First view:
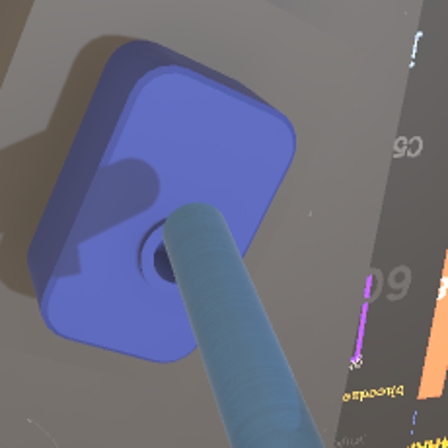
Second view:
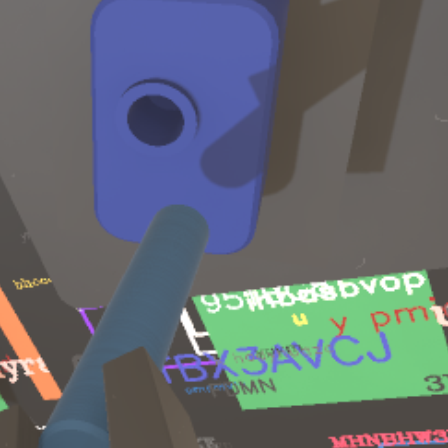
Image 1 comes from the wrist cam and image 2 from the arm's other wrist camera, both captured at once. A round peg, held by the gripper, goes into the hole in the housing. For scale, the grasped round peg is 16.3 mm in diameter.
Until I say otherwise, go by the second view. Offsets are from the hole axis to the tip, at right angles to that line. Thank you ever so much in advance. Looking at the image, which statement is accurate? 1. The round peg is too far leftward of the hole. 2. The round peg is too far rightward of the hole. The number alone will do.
2
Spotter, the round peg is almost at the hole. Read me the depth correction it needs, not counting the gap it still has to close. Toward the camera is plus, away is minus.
+12.9 mm
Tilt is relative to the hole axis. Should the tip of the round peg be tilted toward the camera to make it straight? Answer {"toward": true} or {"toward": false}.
{"toward": true}
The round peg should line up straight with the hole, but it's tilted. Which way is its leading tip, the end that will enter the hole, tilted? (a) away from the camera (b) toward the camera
a
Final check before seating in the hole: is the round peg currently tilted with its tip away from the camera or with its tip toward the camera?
It is tilted with its tip 10° away from the camera.
